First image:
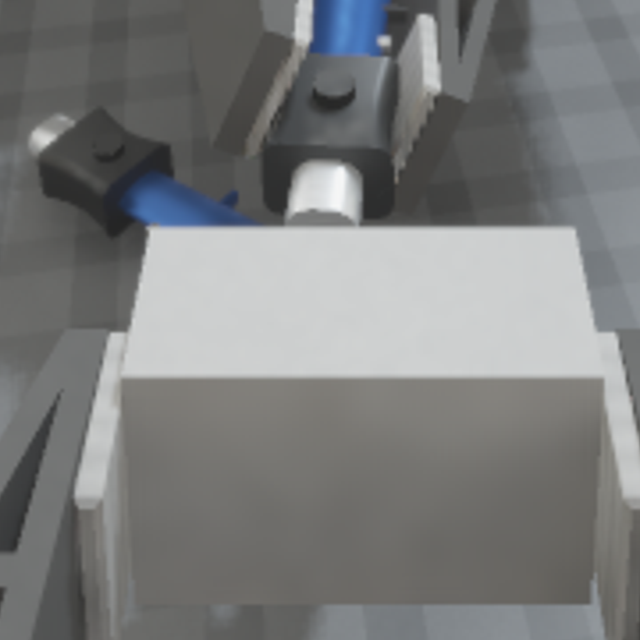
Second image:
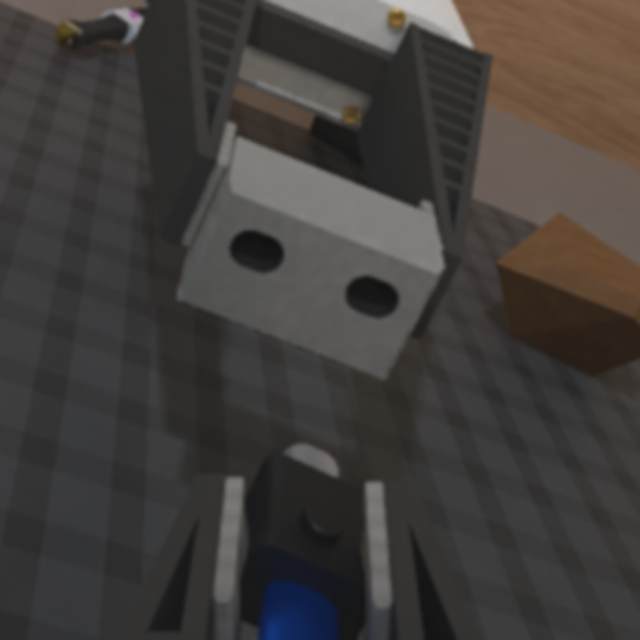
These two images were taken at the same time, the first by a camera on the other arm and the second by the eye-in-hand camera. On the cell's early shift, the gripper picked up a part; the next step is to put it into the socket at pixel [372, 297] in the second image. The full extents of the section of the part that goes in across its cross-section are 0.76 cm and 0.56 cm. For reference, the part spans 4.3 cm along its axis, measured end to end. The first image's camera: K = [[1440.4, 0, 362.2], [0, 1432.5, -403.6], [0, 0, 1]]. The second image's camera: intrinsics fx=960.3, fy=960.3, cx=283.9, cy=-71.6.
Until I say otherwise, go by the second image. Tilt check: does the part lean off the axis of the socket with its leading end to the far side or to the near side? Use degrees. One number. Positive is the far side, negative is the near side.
+6
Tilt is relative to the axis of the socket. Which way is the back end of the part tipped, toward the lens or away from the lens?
Toward the lens
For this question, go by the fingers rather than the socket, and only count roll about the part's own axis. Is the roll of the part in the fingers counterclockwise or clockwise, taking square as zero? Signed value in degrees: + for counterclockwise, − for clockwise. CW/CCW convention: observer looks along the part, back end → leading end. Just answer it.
-23
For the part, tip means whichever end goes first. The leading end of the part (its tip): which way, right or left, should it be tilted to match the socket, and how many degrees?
Left, 2°
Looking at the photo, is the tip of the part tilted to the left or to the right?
To the right.
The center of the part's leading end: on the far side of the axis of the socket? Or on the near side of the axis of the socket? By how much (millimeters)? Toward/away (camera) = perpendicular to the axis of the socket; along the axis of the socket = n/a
9 mm to the far side
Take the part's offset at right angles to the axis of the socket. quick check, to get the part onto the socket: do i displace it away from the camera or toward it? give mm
toward the camera, 9 mm
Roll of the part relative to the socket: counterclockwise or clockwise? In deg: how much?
1 deg clockwise
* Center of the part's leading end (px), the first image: (321, 230)
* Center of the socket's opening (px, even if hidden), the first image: (253, 303)
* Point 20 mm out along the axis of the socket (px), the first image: (268, 149)
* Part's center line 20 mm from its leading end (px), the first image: (338, 96)
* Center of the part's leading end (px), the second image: (308, 466)
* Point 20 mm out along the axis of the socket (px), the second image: (381, 390)
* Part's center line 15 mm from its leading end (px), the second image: (303, 557)
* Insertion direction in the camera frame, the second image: [0.03, -0.23, 0.97]
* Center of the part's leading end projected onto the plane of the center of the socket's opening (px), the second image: (309, 348)
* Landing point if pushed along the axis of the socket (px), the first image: (314, 416)
